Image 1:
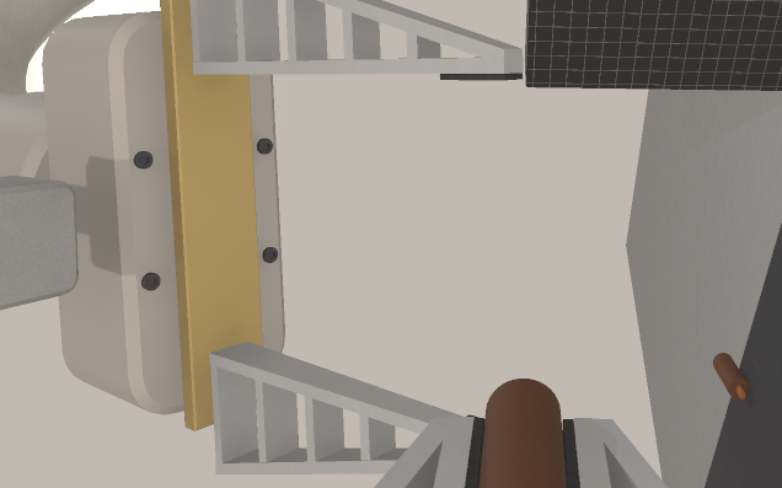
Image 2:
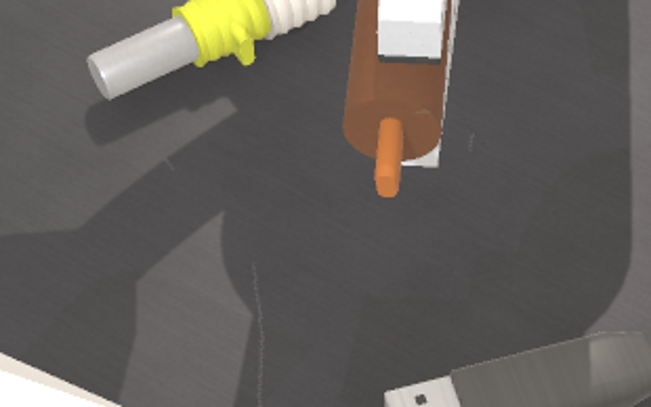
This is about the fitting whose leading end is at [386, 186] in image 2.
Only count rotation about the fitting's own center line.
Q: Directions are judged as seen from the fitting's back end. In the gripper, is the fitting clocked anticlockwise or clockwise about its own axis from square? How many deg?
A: 5 degrees clockwise
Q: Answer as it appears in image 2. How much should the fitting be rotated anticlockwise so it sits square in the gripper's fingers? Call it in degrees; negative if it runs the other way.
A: -5
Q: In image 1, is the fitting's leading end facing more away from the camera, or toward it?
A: Away
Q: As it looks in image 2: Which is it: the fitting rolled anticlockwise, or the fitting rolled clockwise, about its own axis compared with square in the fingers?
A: Anticlockwise
